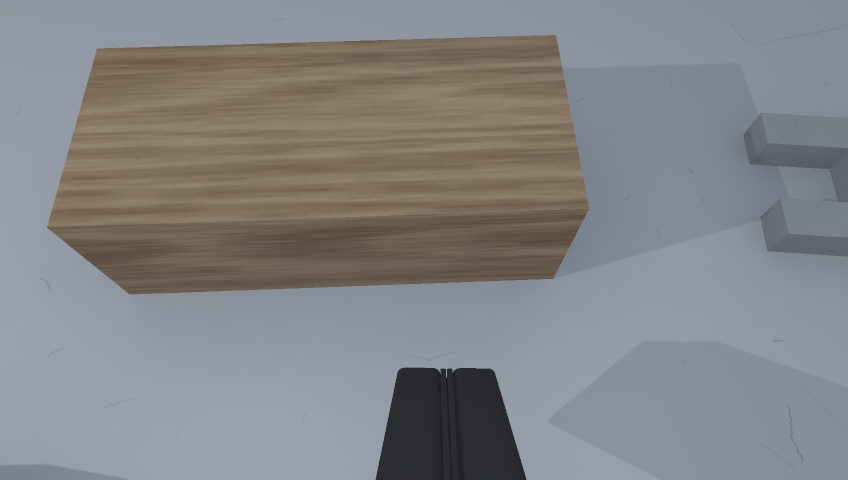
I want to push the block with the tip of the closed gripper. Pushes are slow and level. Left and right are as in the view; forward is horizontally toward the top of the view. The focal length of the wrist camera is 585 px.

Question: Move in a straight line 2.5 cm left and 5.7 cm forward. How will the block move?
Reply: It slides along with almost no turn.

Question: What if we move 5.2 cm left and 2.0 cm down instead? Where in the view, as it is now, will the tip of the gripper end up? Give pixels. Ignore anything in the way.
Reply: (207, 427)

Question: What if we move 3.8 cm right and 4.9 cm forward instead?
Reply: (604, 191)

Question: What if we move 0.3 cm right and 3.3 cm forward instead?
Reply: (458, 255)

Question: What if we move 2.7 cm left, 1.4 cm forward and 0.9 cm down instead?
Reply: (319, 349)
